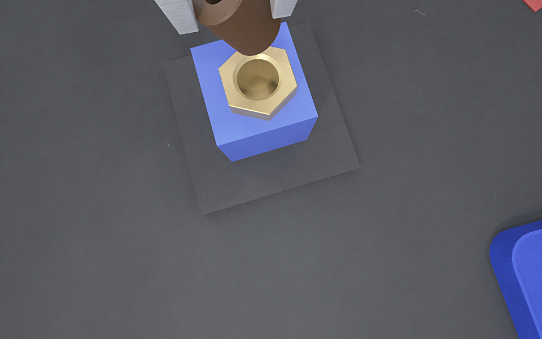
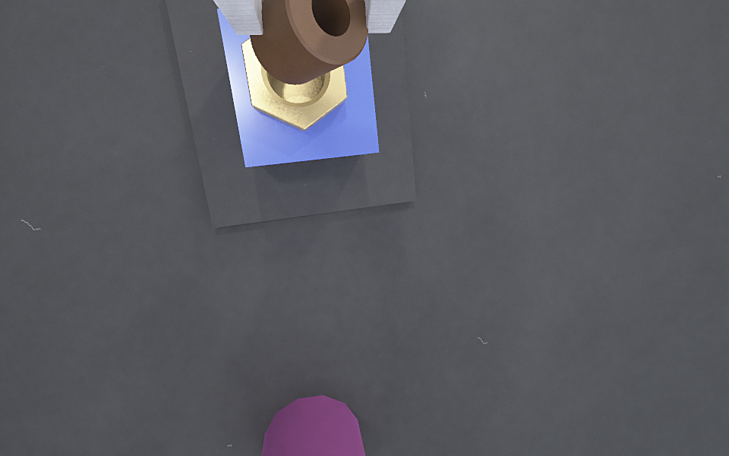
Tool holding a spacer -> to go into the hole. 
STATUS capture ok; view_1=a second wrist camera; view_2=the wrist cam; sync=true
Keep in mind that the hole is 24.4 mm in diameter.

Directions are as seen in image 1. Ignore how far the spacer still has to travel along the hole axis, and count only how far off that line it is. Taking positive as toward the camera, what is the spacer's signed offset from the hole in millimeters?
-1 mm

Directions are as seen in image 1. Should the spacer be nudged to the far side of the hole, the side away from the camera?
No

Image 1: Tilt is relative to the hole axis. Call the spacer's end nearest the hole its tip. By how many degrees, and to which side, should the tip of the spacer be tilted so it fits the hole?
26° to the left

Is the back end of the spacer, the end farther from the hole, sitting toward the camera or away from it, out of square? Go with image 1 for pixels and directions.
Toward the camera

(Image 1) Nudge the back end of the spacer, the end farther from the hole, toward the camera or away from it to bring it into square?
Away from it

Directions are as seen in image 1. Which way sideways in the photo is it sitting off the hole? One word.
right

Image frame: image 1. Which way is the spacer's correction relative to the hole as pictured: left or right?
Left

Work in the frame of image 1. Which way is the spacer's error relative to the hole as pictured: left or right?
Right
